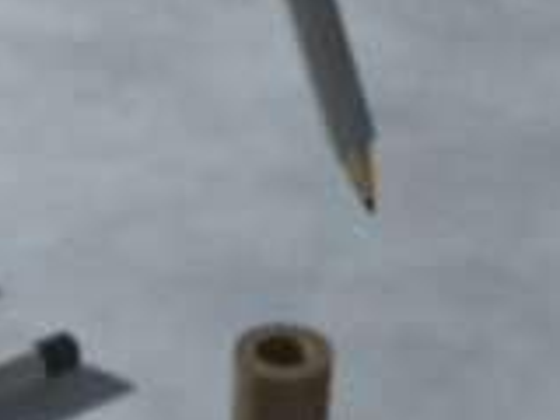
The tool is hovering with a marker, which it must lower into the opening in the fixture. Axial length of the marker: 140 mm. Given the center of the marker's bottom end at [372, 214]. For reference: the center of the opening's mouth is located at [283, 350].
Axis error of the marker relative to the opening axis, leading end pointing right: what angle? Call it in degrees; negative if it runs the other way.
21
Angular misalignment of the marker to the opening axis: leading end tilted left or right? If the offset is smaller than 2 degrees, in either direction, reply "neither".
Right
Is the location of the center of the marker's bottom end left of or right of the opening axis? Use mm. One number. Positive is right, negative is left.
20
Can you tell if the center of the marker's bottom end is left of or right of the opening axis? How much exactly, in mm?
Right, 20 mm
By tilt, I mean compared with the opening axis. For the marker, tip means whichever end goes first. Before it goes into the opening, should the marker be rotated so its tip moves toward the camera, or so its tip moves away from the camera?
It should be rotated so its tip moves away from the camera.
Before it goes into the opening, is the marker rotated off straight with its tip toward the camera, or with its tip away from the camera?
It's rotated with its tip toward the camera.
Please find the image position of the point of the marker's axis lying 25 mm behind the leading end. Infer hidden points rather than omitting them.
[344, 118]
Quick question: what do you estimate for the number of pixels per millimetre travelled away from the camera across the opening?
2.2
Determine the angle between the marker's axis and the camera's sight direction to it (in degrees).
69 degrees
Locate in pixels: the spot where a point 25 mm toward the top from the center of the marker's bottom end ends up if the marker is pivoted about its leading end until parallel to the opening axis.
[381, 119]
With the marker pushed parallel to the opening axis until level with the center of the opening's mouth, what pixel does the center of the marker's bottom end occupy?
[359, 353]
